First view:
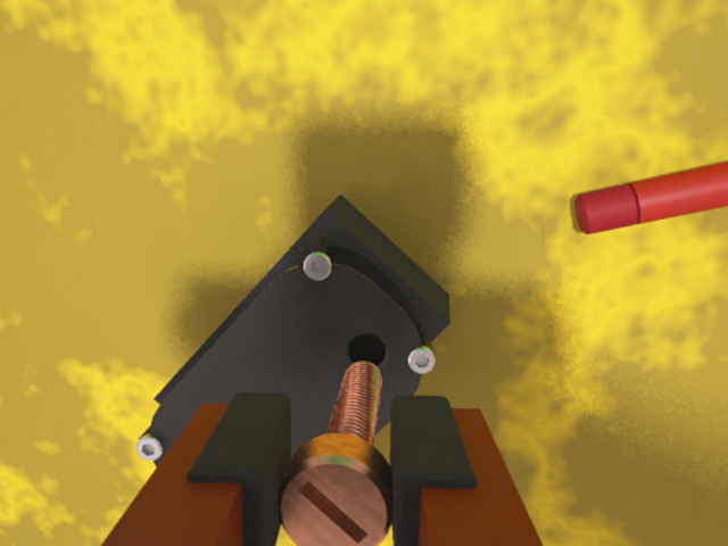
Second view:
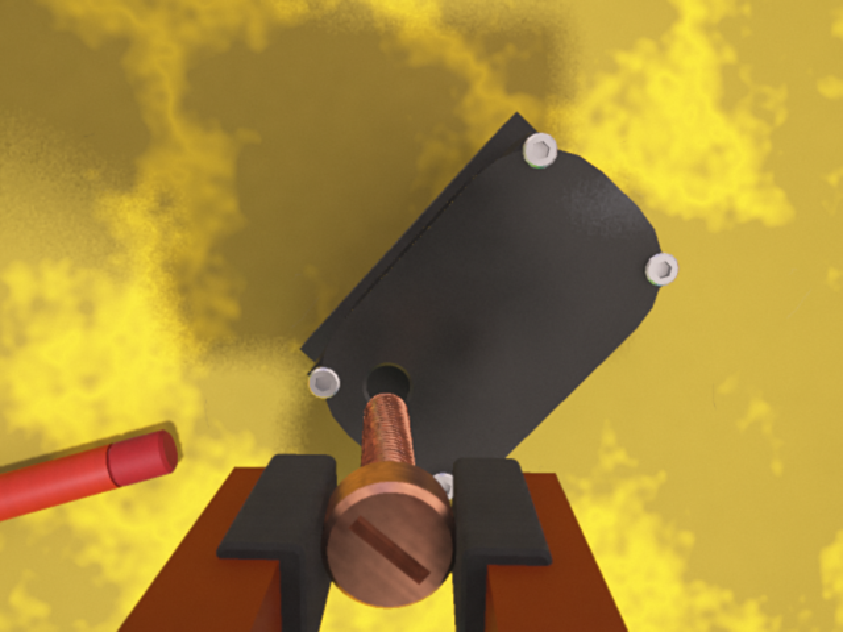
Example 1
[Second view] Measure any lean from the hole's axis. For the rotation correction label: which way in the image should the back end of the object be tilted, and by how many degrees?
Left, 4°

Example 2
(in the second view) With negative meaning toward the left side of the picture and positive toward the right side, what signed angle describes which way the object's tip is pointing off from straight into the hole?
-4°

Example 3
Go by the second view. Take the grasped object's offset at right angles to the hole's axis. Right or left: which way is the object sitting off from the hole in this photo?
right
